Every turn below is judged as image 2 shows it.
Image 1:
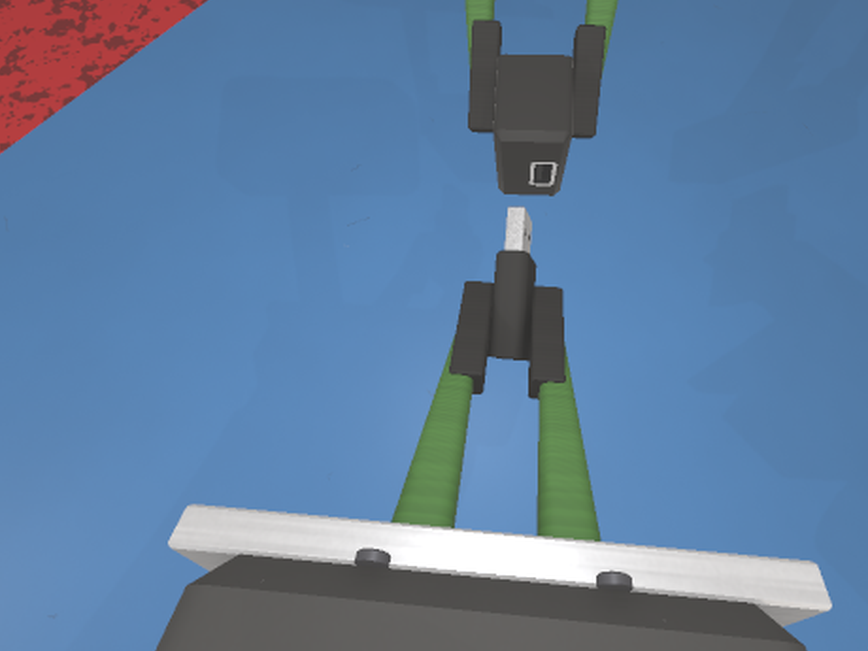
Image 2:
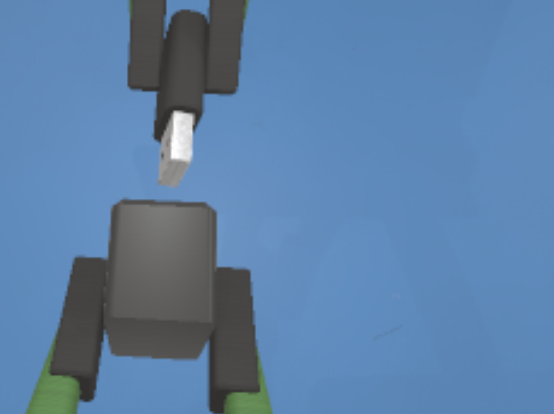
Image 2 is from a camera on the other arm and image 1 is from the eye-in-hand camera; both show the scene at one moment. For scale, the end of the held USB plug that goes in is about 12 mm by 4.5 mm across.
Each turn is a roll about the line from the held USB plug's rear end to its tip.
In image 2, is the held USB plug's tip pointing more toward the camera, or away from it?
toward
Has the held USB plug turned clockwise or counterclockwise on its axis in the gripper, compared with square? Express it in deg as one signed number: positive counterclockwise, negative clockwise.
-12
